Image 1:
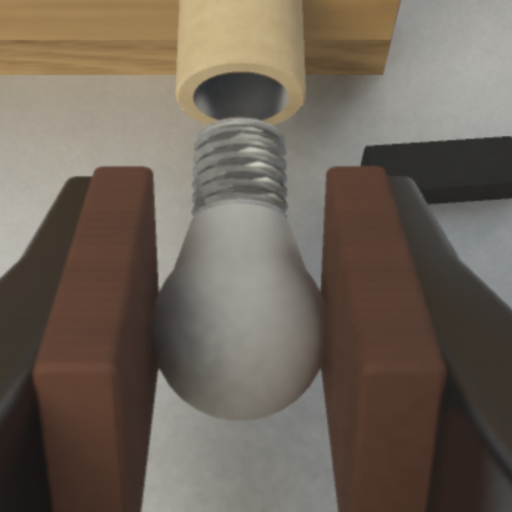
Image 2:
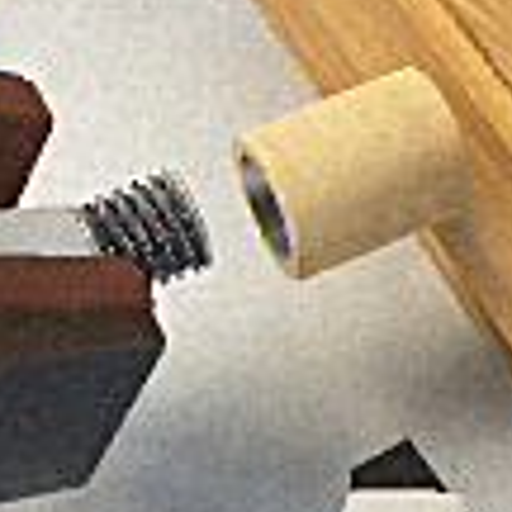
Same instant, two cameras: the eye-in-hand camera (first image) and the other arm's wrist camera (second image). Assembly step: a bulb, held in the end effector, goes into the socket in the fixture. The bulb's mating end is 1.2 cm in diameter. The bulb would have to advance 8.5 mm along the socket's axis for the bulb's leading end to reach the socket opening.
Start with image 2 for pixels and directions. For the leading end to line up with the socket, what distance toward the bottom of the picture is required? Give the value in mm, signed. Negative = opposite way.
2.3

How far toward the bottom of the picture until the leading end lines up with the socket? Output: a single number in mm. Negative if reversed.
2.3

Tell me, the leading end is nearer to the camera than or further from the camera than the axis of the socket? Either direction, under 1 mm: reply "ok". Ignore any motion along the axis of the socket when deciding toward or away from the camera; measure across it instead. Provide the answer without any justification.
Nearer

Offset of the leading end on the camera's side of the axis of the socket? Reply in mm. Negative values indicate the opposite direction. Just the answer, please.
2.7

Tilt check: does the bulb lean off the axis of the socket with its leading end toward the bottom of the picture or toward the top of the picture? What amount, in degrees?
0°

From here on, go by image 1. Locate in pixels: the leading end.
x=239, y=139

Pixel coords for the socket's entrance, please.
x=240, y=98

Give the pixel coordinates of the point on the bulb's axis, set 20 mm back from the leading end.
x=239, y=287

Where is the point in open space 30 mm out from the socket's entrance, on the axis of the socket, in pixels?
x=240, y=310

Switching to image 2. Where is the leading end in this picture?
x=192, y=216

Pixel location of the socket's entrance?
x=265, y=209

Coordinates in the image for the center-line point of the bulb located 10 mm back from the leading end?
x=106, y=251

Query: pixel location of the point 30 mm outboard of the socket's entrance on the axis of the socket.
x=11, y=312

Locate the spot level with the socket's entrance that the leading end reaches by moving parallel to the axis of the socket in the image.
x=262, y=188

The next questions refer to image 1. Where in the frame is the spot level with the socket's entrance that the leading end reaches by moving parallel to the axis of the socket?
x=239, y=84
